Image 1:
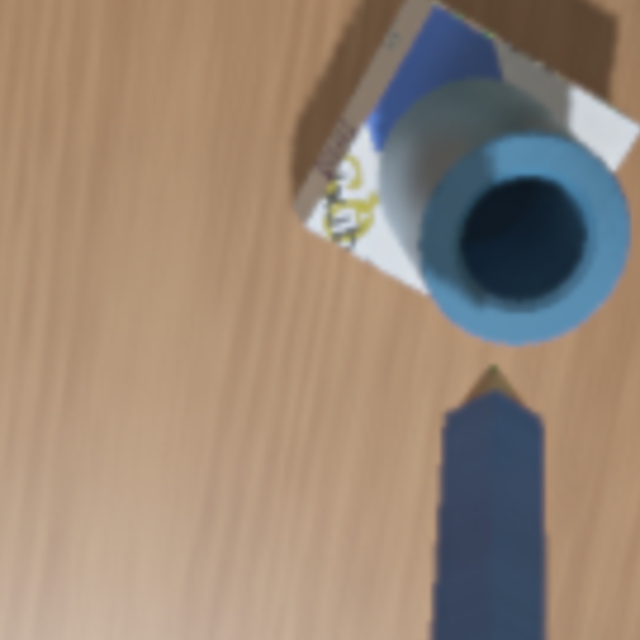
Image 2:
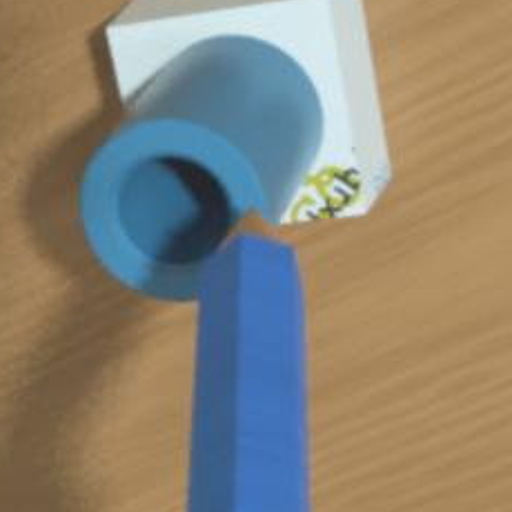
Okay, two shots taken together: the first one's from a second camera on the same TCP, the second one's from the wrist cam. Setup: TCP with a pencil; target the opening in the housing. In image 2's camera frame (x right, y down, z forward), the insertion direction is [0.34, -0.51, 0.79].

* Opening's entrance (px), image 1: x=525, y=241
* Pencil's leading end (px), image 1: x=493, y=370
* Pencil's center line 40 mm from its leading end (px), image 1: x=488, y=594
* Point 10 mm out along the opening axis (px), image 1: x=548, y=269
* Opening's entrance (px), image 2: x=171, y=214
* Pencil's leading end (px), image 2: x=253, y=211
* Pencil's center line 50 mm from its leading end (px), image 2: x=249, y=493
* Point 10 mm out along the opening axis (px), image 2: x=143, y=254
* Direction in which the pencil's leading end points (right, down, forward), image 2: [0.11, -0.56, 0.82]
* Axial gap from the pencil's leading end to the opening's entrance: 6.5 mm
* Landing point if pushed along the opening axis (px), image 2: x=269, y=186
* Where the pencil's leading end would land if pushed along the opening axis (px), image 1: x=479, y=349
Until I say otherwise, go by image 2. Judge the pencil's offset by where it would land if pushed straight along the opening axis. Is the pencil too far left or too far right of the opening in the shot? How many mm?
Right, 9.7 mm
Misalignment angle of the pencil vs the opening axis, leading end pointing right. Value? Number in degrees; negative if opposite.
-13
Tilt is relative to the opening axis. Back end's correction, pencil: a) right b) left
b
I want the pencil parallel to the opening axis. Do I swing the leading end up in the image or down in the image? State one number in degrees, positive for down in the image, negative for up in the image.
2
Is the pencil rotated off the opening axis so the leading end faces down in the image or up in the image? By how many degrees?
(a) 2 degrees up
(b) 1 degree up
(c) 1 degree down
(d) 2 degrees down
a
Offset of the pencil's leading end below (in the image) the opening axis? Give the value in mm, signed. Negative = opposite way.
-4.4
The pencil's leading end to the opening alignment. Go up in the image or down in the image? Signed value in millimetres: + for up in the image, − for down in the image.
-4.4
